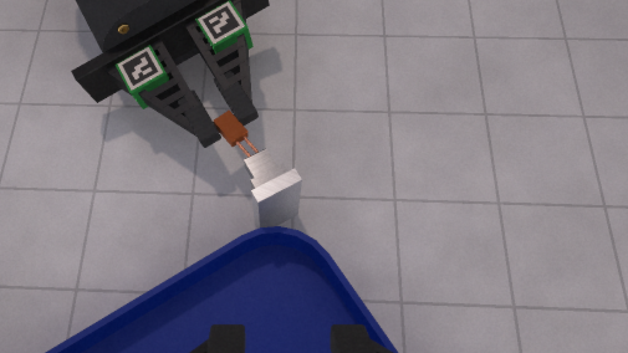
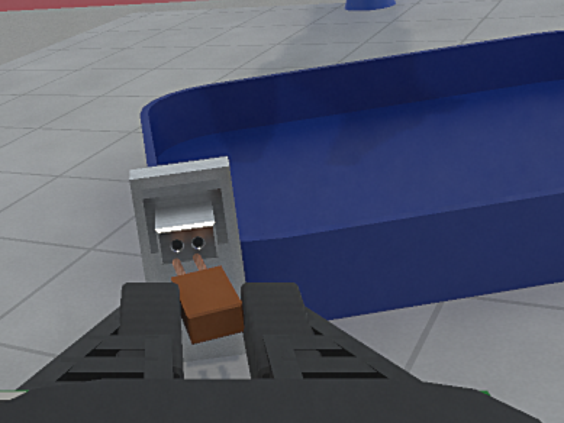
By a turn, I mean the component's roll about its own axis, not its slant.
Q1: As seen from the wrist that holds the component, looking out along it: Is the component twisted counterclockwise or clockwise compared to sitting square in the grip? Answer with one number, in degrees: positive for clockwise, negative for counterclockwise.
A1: -10
